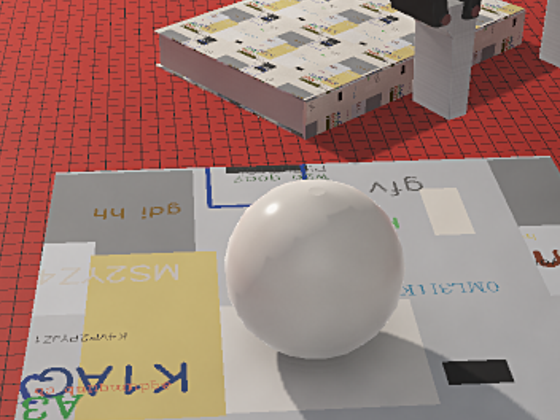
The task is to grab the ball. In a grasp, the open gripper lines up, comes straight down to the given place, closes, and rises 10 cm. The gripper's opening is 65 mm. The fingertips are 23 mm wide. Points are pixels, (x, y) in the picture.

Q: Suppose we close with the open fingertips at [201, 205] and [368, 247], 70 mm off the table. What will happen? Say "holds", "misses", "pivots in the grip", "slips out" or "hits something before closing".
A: misses
